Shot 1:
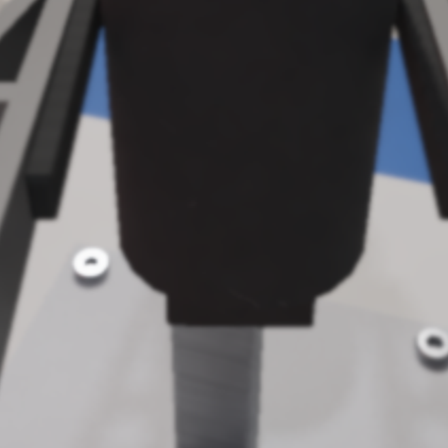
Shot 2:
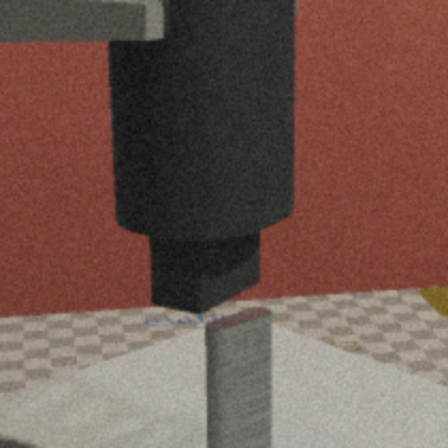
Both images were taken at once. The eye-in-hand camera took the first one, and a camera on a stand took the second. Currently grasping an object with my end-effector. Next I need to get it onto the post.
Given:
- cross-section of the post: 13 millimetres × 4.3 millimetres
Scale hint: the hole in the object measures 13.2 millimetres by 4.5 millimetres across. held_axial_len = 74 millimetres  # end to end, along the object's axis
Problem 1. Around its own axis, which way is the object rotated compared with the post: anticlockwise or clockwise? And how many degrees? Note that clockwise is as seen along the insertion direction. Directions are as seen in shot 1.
Anticlockwise, 15°

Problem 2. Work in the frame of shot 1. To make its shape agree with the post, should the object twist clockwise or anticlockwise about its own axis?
Clockwise

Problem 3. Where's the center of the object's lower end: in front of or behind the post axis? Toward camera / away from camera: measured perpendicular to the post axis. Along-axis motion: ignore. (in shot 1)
In front

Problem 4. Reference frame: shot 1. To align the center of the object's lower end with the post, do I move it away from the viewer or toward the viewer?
Away

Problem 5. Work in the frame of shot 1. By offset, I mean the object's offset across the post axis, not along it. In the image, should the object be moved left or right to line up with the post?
Left

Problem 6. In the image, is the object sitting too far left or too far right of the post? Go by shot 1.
Right

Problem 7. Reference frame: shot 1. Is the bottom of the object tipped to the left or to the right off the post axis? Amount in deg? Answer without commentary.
0°
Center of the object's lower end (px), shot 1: (240, 297)
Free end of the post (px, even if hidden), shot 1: (217, 294)
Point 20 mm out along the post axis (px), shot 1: (218, 185)
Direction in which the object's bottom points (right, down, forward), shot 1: [-0.02, 0.83, 0.56]
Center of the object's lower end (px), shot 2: (207, 293)
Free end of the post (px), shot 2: (239, 318)
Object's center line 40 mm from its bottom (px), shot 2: (202, 41)
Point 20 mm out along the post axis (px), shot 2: (237, 198)
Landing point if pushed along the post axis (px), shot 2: (207, 319)
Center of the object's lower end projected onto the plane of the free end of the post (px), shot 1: (239, 319)
